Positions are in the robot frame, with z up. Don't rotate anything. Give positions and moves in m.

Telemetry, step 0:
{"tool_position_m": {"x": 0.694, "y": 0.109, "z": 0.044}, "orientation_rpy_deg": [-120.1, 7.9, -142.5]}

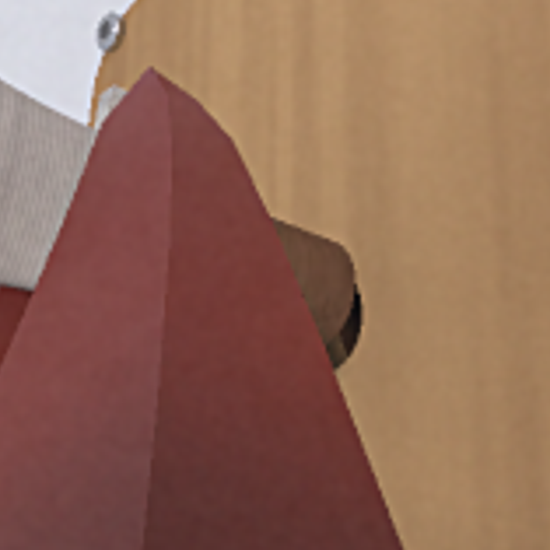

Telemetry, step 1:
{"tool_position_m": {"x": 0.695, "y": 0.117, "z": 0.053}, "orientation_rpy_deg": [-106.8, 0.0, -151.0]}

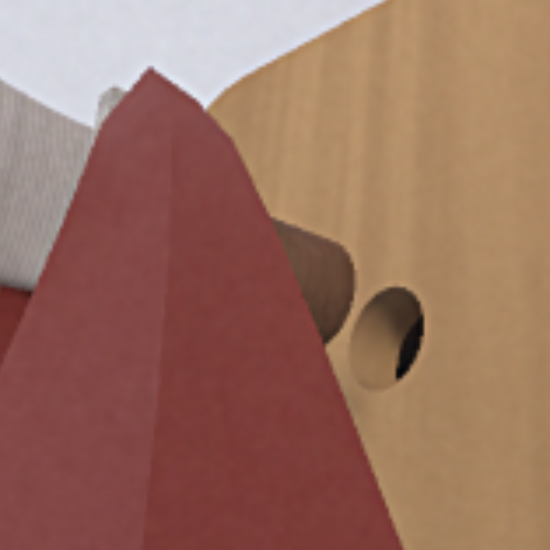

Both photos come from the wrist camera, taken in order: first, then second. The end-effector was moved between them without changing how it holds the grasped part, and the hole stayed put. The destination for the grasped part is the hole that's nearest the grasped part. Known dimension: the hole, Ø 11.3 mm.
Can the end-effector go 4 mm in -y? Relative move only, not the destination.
{"x": 0.000, "y": -0.004, "z": 0.000}

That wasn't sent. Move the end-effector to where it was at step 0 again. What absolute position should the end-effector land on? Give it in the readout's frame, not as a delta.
{"x": 0.694, "y": 0.109, "z": 0.044}

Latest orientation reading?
[-106.8, 0.0, -151.0]
